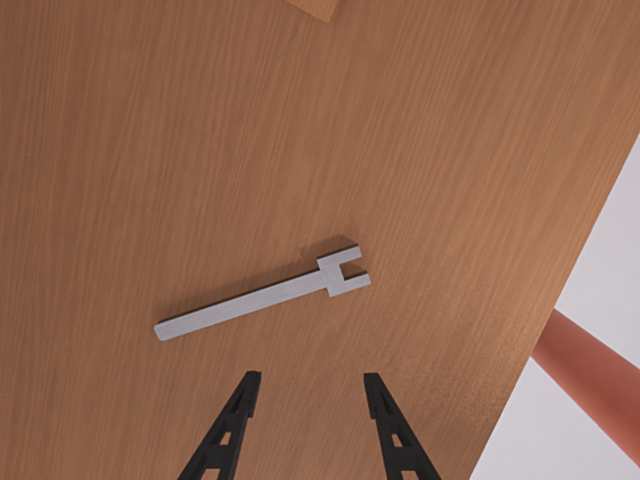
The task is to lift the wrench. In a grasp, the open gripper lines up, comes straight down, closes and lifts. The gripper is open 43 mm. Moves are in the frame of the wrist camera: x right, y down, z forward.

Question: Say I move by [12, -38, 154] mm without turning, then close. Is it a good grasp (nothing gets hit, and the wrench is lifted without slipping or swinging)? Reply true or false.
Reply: true

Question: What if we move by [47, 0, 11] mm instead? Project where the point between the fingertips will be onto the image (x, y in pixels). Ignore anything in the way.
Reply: [418, 367]

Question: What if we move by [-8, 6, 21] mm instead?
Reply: [297, 372]

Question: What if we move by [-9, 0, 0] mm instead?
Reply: [290, 375]

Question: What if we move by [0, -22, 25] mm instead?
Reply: [313, 312]

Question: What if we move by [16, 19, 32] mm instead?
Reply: [345, 391]

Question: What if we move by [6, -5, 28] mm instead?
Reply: [325, 346]

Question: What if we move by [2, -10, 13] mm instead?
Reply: [317, 344]

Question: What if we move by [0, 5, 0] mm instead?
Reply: [312, 387]
